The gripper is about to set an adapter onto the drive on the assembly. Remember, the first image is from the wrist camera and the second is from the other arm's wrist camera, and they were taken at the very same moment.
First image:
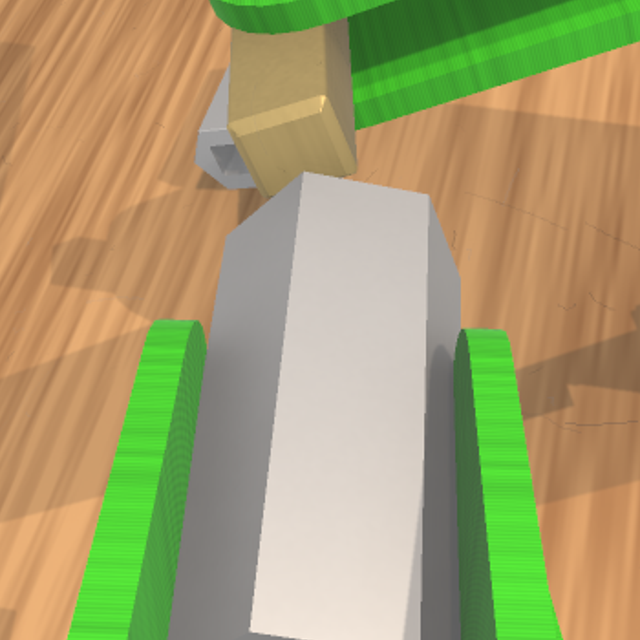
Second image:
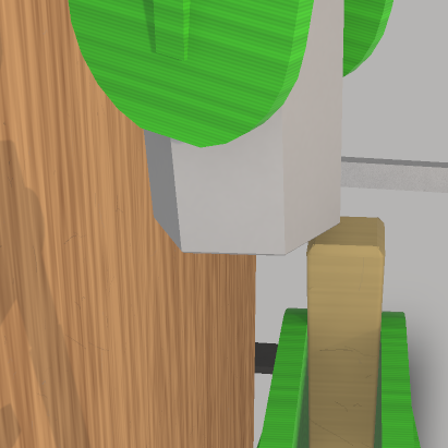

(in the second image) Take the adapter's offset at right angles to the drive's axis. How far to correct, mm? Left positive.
-12 mm
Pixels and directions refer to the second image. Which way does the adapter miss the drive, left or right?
left
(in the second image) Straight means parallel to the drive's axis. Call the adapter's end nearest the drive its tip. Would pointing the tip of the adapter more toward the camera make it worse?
Yes
